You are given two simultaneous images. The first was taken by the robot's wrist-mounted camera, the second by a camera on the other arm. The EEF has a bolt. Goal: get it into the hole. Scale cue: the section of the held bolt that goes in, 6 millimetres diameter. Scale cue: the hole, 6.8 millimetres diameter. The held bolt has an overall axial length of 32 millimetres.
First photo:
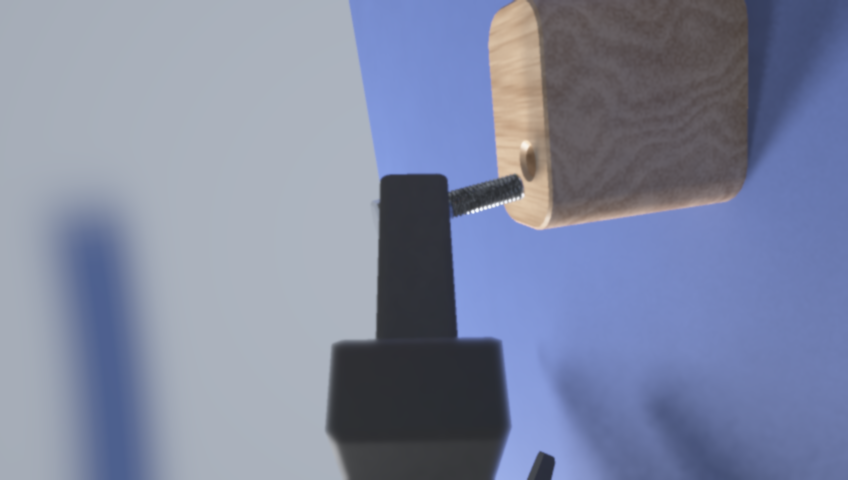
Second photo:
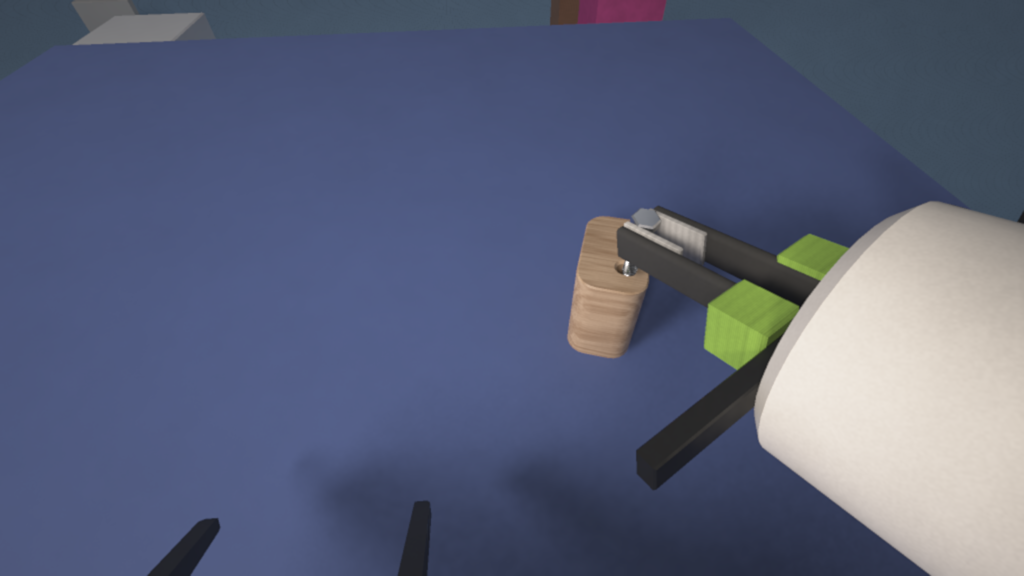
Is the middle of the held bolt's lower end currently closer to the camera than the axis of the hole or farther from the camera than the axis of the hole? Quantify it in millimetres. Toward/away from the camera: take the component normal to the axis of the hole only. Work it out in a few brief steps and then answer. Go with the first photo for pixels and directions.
The first photo: tip at (519, 186), hole at (527, 161)
The second photo: tip at (629, 271), hole at (624, 267)
Let g be the gap along the axis, d the offset away from the first photo's camera, and s the offset downward in the first photo
s ≈ 5.0 mm
In the first photo it looks 2.3 mm out along the axis: 0.92 g + 0.38 d - 0.01 s = 2.3
In the second photo it looks 2.1 mm across the axis (right is positive): -0.98 d + 0.2 s = 2.1
Solving: g = 3.0 mm, d = -1.1 mm
Final answer: Closer, 1.1 mm
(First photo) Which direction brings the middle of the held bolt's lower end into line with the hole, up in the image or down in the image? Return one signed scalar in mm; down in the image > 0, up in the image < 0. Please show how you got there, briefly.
Tip at (519, 186), hole at (527, 161)
Gap along the axis ≈ 3.0 mm
Pushed straight in, it lands at (532, 184)
Its miss has a component of 23.2 px down in the image
Scale that way ≈ 4.64 px/mm
Offset = 23.2 / 4.64 = 5.0 mm
Final answer: -5.0
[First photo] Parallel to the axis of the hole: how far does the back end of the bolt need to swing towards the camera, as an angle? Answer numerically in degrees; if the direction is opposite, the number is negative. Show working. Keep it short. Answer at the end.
If it were straight, the bolt would be seen about 69° from end-on
It's seen about 68° from end-on
Its back end leans 69 - 68 = 1° closer to the camera, so its tip points farther from the camera
Final answer: -1
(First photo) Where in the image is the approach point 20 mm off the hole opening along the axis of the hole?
(438, 172)
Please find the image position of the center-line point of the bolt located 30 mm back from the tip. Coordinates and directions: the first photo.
(385, 222)
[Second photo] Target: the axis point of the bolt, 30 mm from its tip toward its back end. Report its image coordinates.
(645, 220)
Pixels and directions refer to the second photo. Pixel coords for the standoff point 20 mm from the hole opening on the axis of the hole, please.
(633, 231)
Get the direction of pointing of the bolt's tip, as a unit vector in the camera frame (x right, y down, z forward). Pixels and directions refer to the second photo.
[0.01, 0.58, 0.82]
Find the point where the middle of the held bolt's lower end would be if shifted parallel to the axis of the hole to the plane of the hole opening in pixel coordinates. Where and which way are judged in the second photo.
(627, 276)
